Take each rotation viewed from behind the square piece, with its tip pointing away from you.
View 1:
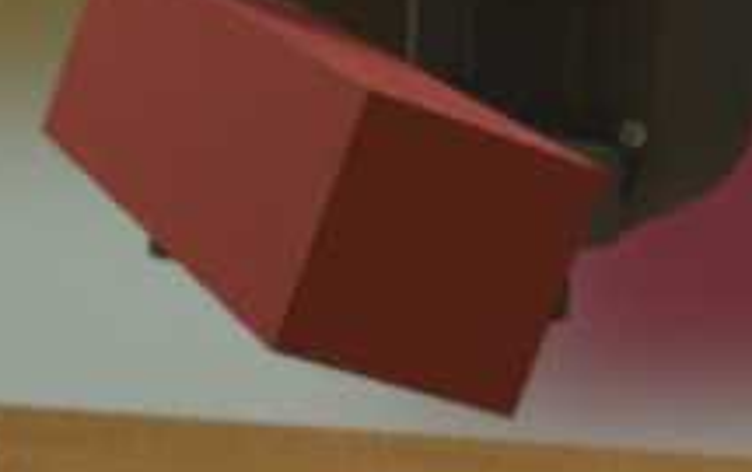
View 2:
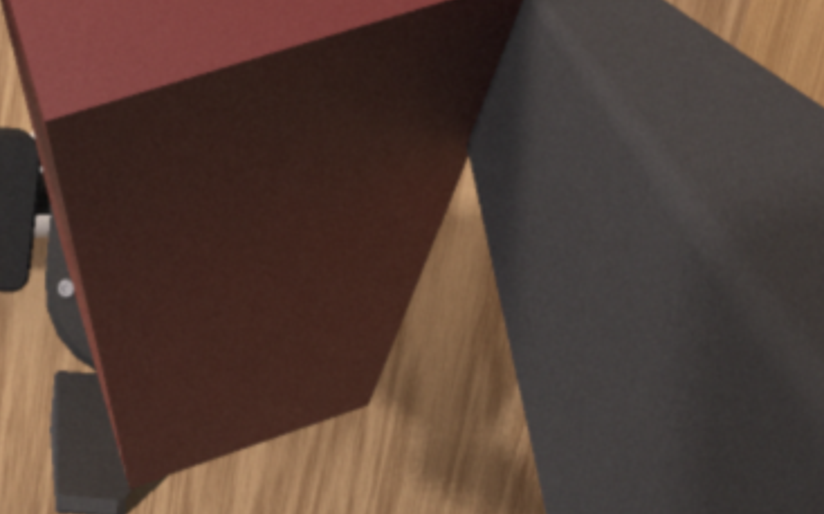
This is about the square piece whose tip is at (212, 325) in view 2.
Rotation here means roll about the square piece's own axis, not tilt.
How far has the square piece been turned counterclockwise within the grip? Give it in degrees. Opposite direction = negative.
+19.3
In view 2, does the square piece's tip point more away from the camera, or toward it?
Away
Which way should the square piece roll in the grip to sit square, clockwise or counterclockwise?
Clockwise
